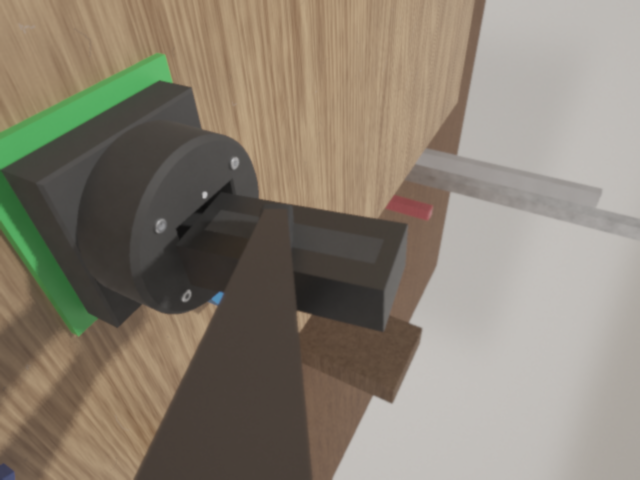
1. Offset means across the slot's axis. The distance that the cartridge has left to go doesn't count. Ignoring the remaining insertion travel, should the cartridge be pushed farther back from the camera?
Yes.
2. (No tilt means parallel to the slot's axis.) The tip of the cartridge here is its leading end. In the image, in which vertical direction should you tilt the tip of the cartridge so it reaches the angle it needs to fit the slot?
Up
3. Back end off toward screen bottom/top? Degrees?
Toward screen top, 8°
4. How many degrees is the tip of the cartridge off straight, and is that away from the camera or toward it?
3°, toward the camera
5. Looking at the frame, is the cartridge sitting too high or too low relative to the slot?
Too low
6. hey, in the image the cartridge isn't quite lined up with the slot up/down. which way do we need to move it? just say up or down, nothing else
up
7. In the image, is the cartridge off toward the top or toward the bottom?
Bottom
